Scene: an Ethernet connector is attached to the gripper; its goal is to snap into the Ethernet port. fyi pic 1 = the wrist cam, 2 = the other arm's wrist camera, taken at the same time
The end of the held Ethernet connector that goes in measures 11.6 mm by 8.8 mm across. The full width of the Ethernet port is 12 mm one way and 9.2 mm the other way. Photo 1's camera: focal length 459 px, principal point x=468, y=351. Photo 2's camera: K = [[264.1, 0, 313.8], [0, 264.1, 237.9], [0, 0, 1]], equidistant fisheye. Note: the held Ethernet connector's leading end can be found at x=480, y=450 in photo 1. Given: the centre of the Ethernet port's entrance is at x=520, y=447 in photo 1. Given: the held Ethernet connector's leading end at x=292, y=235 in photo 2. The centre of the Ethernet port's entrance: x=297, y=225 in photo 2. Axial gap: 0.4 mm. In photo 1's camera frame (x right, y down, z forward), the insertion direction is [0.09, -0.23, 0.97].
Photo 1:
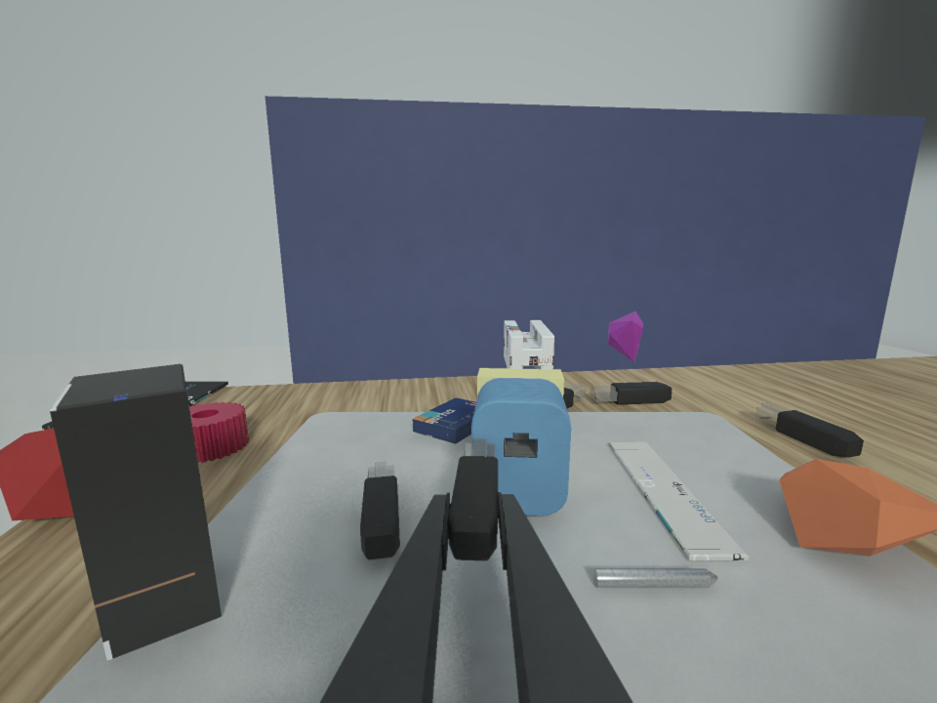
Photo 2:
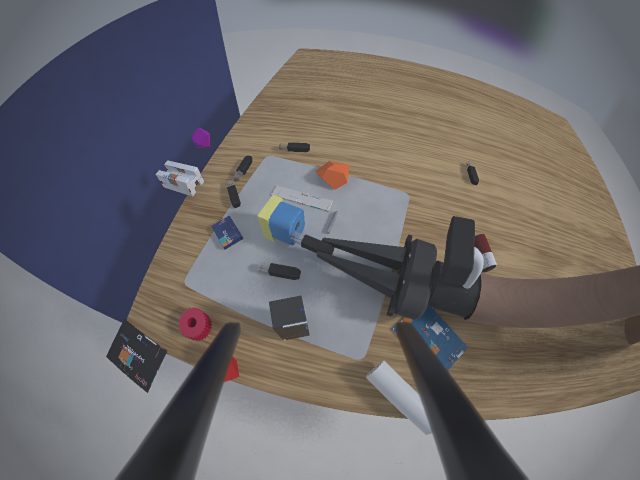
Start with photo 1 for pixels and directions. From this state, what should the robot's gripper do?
Tilt the Ethernet connector's tail end 2 degrees nearer to the camera, pivoting on its leading end. Shift the Ethernet connector 15.1 mm to the right and 2.3 mm nearer to the camera. Then guide it straight in.
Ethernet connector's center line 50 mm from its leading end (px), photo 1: x=472, y=536
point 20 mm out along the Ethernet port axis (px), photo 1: x=521, y=473
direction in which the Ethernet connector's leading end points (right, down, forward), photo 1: [0.07, -0.27, 0.96]
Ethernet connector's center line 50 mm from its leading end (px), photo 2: x=329, y=251
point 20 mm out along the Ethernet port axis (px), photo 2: x=311, y=231
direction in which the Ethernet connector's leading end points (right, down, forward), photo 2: [-0.91, -0.37, 0.20]
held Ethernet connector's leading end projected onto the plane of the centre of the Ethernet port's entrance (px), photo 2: x=291, y=235
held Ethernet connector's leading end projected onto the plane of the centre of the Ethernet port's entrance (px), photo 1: x=480, y=450
